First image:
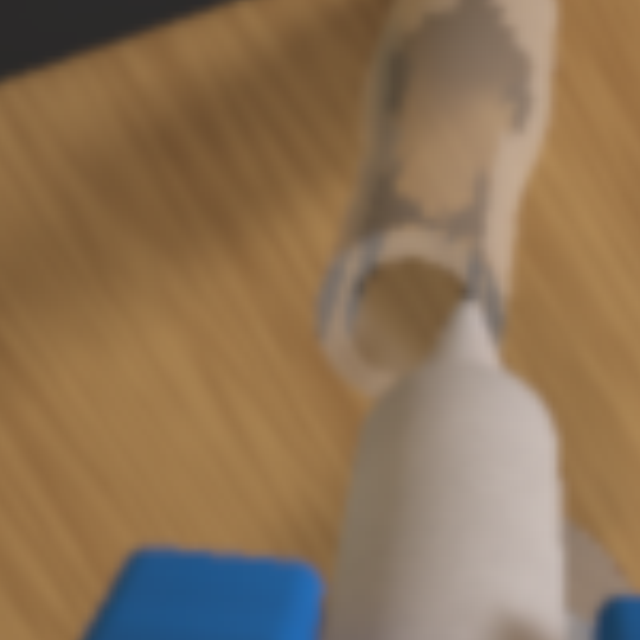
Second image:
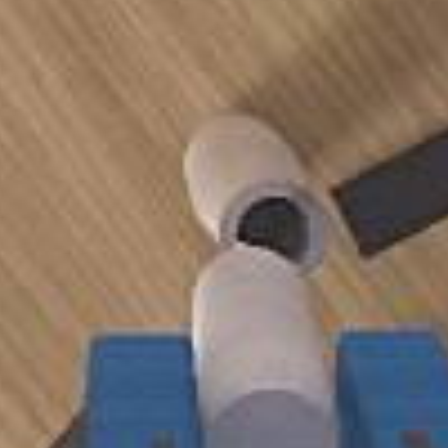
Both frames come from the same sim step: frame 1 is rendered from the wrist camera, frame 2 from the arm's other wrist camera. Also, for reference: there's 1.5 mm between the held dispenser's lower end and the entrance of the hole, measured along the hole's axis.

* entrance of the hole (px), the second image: (274, 234)
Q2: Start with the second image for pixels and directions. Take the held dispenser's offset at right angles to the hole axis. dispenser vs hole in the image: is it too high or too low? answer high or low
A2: low
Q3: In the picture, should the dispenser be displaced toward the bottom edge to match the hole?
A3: No
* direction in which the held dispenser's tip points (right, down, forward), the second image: [-0.06, -0.07, 1.00]
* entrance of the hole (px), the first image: (410, 317)
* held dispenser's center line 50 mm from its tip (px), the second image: (255, 341)
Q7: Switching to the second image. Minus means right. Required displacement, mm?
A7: -4.9 mm
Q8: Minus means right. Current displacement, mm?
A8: 4.9 mm
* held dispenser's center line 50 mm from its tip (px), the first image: (450, 562)
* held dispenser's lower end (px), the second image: (242, 248)
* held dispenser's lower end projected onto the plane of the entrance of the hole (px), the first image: (467, 306)
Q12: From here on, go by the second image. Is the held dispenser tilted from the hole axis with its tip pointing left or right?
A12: right
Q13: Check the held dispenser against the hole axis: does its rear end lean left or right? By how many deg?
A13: left, 2°
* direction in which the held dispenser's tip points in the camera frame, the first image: [-0.08, -0.19, 0.98]
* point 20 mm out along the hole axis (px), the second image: (286, 255)
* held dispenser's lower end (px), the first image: (466, 313)
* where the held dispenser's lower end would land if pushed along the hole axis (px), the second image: (241, 246)
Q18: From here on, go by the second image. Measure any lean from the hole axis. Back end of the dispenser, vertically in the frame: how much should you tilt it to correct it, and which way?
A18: 4°, up
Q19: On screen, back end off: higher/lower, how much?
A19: Lower, 4°
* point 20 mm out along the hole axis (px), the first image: (389, 415)
